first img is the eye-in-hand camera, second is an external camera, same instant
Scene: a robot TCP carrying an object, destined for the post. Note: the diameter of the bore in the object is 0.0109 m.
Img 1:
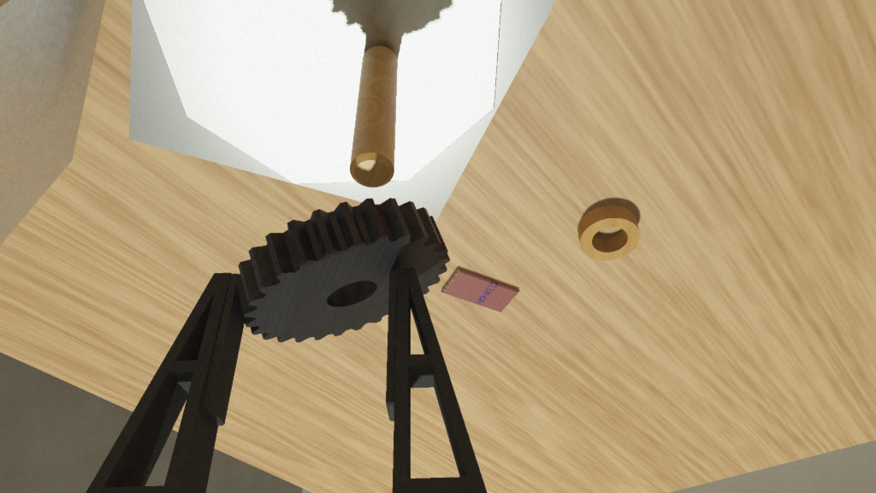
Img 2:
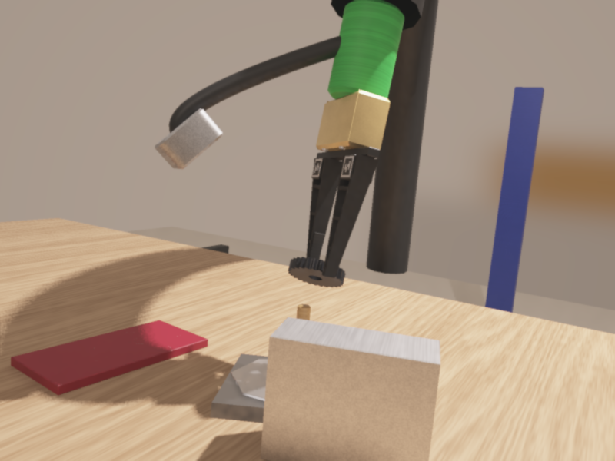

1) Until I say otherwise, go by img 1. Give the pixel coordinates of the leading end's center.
[340, 259]
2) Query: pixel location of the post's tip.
[371, 173]
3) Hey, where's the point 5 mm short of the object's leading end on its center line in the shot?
[347, 279]
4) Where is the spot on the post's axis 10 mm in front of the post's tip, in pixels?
[369, 202]
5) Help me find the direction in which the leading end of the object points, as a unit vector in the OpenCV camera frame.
[-0.36, -0.83, 0.41]
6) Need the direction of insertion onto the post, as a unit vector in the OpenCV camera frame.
[-0.03, -0.72, 0.69]
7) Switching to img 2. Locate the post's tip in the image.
[304, 305]
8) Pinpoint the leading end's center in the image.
[315, 278]
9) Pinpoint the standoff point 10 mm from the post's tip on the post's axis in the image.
[305, 292]
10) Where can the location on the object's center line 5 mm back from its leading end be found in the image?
[316, 271]
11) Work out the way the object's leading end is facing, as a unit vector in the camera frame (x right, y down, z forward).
[-0.23, 0.91, -0.35]
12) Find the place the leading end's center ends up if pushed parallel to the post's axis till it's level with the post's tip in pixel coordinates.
[312, 307]
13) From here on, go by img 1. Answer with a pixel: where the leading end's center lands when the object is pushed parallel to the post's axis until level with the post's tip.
[348, 190]
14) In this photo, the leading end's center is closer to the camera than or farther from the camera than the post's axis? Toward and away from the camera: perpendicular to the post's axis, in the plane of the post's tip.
farther
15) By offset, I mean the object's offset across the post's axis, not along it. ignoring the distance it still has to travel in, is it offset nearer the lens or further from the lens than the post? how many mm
further from the lens, 6.0 mm
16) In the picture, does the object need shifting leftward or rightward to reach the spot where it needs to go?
It needs shifting rightward.
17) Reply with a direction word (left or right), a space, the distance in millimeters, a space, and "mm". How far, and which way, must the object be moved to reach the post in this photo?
right 5.2 mm
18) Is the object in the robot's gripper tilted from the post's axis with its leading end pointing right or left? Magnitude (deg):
left, 22 degrees
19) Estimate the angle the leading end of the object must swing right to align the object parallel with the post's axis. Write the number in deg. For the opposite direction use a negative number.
22
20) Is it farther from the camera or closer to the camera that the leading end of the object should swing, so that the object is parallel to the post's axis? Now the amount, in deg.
farther, 14 degrees
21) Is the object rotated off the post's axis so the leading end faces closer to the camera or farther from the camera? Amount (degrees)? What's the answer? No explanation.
closer, 14 degrees
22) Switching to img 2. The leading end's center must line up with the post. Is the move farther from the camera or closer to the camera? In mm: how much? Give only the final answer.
farther, 4.0 mm
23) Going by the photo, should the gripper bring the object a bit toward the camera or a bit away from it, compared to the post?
A bit away from the camera, 4.0 mm.
